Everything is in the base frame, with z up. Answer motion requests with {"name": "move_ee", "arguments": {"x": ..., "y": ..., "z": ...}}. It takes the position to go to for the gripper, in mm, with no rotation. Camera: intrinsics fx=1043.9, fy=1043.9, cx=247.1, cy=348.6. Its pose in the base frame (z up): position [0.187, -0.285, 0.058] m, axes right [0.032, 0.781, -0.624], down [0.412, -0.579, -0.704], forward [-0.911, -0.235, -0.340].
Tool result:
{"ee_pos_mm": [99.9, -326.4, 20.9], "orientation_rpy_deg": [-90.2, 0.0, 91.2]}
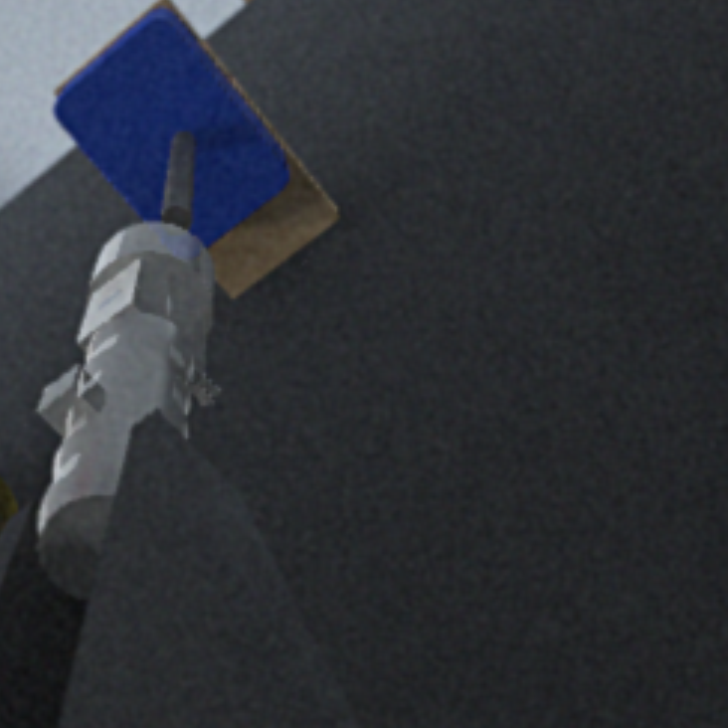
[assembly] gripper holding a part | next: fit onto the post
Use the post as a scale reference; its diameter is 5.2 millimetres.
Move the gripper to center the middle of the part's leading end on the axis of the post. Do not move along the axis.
{"name": "move_ee", "arguments": {"x": 99.9, "y": -324.8, "z": 19.6}}
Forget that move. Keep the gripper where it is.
{"name": "move_ee", "arguments": {"x": 99.9, "y": -326.4, "z": 20.9}}
